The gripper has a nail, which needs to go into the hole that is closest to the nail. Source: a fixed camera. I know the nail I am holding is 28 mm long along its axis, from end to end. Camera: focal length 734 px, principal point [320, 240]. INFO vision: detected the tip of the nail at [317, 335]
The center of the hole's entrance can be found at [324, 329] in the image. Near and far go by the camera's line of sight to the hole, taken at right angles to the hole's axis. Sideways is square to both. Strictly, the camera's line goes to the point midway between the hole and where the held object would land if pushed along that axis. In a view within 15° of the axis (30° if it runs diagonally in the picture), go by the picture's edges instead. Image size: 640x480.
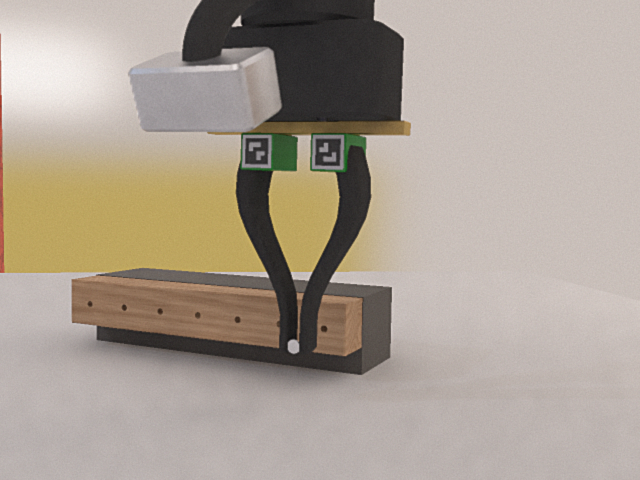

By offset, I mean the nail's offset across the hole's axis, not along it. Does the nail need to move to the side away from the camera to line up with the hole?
Yes
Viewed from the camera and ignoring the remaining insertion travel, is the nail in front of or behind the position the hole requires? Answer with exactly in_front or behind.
in_front
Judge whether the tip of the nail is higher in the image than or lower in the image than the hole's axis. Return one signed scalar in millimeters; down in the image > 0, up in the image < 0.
2
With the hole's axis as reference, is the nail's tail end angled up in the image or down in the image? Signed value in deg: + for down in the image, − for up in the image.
0
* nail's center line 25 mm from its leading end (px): [296, 345]
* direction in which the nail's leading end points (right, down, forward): [0.40, -0.06, 0.91]
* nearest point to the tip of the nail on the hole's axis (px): [312, 333]
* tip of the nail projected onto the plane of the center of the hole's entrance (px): [329, 330]
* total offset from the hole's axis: 3 mm
